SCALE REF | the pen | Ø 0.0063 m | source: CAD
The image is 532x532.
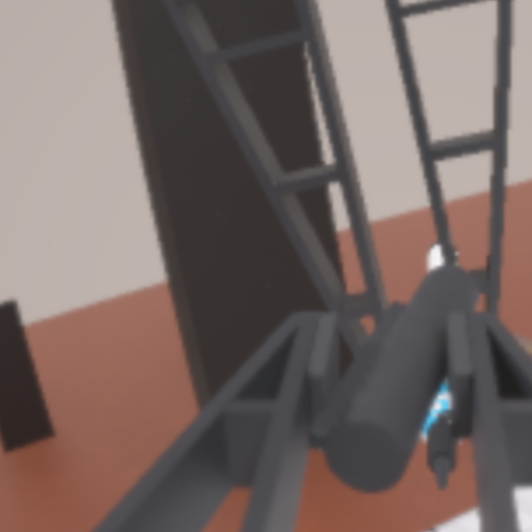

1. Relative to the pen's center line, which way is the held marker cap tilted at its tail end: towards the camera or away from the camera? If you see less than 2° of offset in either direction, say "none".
none
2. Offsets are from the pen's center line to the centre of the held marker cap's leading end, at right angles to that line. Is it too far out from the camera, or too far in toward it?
Too far in toward the camera, 39.0 mm.
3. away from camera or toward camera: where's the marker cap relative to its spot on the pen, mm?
toward camera, 39.0 mm
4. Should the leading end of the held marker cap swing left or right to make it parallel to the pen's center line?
left
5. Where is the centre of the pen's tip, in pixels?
(442, 485)
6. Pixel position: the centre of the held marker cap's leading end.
(450, 291)
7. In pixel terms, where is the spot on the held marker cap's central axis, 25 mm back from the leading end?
(415, 358)
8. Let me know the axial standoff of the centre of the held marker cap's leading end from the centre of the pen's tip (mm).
1.1
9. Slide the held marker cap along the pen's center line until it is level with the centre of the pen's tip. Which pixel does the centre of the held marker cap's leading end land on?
(450, 289)
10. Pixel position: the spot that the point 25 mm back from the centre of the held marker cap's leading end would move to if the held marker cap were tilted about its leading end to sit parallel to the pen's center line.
(451, 360)
